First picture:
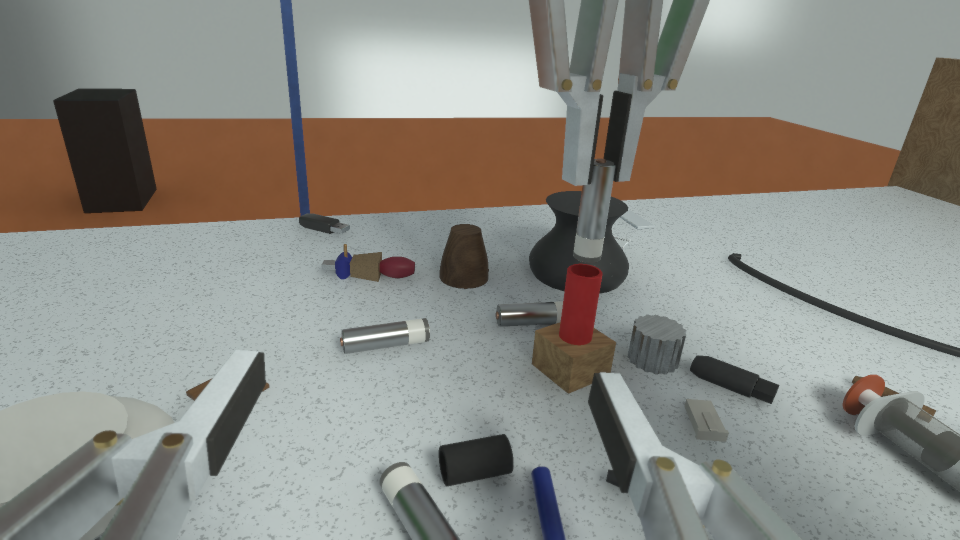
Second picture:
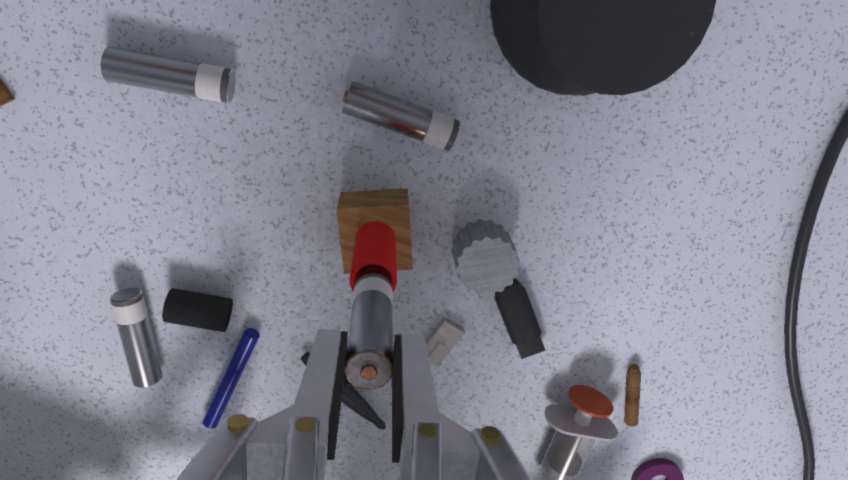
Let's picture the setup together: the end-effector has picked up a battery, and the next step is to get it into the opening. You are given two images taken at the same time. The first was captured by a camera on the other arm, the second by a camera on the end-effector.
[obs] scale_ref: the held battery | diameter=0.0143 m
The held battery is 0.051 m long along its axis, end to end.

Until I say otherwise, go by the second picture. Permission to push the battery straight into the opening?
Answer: Yes. It's lined up and straight, so guide it straight in.
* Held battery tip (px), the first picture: x=586, y=257
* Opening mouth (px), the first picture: x=584, y=270
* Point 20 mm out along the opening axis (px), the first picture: x=590, y=235
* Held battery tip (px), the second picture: x=373, y=290
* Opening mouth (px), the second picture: x=373, y=281
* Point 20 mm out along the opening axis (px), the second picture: x=371, y=307
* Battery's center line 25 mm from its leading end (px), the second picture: x=371, y=325
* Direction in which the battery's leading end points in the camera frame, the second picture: [-0.05, -0.39, 0.92]
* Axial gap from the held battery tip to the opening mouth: 7 mm
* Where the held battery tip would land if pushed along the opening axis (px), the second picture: x=373, y=281
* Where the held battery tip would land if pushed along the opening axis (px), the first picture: x=584, y=270
